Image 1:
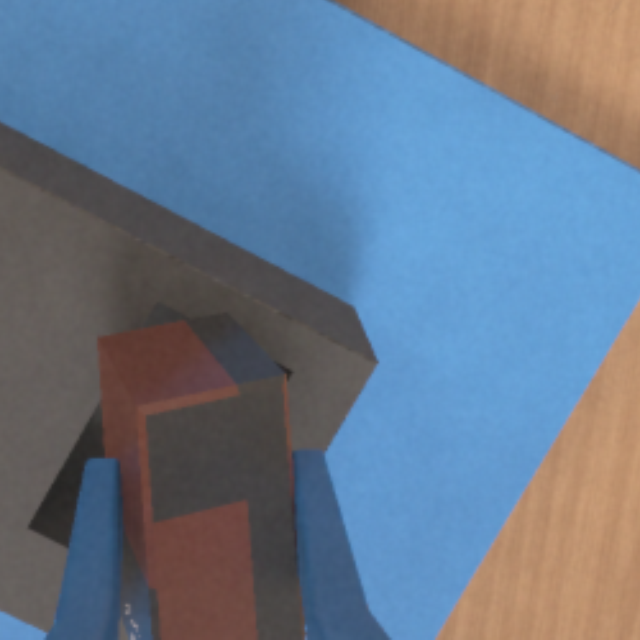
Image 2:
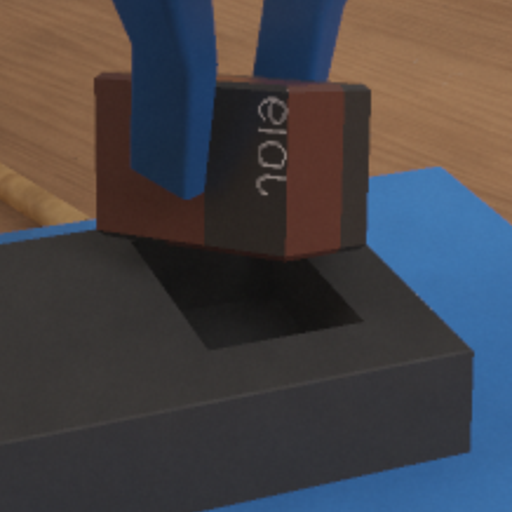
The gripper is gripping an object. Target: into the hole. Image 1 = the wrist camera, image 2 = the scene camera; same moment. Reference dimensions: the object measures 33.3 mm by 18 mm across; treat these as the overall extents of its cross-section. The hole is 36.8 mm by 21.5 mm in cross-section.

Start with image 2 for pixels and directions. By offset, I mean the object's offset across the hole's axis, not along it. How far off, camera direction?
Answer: 3.0 mm too far from the camera.
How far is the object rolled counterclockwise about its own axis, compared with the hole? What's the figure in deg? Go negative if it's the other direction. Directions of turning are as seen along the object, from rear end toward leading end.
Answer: 32.1
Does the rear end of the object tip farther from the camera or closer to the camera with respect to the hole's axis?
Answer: farther
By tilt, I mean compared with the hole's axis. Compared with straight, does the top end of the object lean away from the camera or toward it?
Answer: away
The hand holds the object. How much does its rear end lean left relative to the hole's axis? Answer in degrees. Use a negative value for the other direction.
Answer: -3.3
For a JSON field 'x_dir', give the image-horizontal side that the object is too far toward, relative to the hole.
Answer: left
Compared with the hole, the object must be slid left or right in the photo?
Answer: Right
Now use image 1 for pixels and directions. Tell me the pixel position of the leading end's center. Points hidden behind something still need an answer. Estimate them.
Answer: (170, 449)
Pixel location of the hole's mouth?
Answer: (160, 449)
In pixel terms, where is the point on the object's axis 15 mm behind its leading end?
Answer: (205, 509)
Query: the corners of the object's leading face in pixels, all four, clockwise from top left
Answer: (102, 340), (220, 317), (237, 556), (118, 587)
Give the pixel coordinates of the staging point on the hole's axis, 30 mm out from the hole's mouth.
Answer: (169, 630)
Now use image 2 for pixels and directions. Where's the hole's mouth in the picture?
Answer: (242, 279)
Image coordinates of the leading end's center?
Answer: (230, 242)
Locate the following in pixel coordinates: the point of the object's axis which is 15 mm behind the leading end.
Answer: (231, 132)
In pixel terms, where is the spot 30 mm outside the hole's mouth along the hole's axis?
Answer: (231, 67)
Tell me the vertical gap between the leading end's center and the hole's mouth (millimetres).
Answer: 4.3
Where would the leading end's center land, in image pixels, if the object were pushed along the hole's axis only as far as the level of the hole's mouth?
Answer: (232, 271)
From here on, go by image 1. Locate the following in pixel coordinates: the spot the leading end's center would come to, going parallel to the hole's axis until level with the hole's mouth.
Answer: (169, 428)
